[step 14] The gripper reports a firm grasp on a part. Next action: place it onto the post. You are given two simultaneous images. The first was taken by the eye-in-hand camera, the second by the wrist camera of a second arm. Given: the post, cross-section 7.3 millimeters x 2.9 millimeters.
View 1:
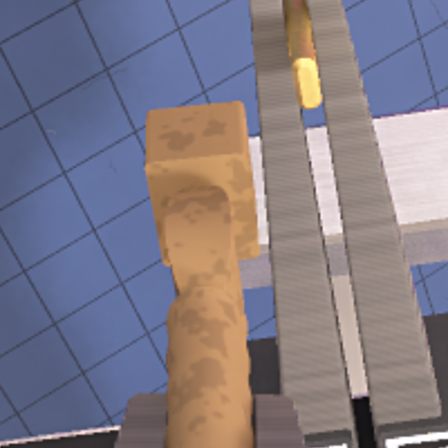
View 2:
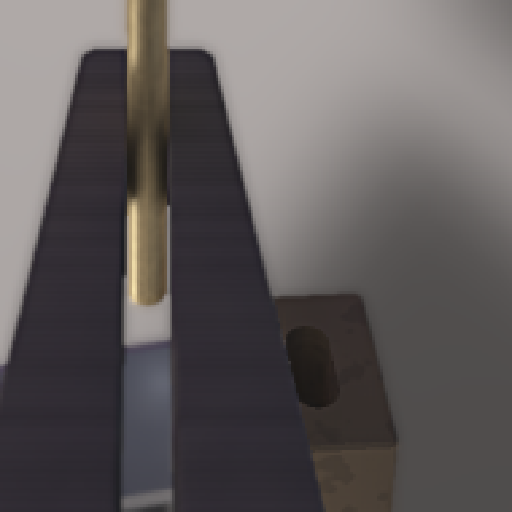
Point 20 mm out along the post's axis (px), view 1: (322, 203)
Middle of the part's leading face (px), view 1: (202, 156)
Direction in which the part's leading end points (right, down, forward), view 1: [-0.02, -0.61, 0.79]
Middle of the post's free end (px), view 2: (147, 276)
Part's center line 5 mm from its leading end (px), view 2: (308, 413)
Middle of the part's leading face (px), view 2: (311, 365)
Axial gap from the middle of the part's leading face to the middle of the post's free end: 7.3 mm
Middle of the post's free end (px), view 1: (306, 87)
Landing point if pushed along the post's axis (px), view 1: (201, 117)
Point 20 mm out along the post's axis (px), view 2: (147, 460)
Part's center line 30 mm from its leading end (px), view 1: (208, 366)
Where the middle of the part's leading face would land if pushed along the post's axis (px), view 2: (316, 295)
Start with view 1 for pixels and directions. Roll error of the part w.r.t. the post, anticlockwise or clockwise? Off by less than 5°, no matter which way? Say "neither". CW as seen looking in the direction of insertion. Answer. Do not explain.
neither
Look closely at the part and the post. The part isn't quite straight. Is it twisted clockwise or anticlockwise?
clockwise
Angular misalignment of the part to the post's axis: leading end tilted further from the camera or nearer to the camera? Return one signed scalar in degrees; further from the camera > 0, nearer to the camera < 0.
-1
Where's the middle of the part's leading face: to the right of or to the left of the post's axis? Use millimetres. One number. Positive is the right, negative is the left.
-12.3
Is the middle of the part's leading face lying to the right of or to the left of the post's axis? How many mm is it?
Left, 12.3 mm
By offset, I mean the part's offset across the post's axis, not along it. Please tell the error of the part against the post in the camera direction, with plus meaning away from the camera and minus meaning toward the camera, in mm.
+3.0 mm
